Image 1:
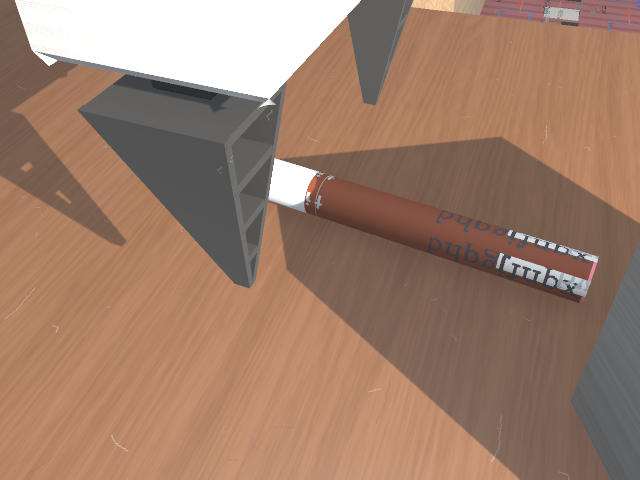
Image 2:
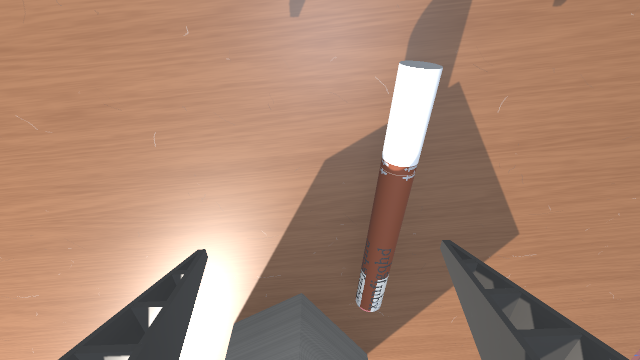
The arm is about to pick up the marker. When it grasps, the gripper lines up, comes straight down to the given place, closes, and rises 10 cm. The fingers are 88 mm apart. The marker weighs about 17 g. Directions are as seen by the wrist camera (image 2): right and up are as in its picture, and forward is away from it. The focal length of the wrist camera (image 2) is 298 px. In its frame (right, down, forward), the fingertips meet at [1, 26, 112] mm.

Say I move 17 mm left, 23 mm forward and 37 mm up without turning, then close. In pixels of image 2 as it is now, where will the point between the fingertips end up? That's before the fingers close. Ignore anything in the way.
[286, 155]

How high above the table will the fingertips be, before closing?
6 mm

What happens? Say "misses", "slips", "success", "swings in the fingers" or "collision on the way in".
collision on the way in

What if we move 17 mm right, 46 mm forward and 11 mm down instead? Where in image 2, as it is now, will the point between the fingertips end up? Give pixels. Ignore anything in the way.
[354, 249]

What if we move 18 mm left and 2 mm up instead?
[276, 244]
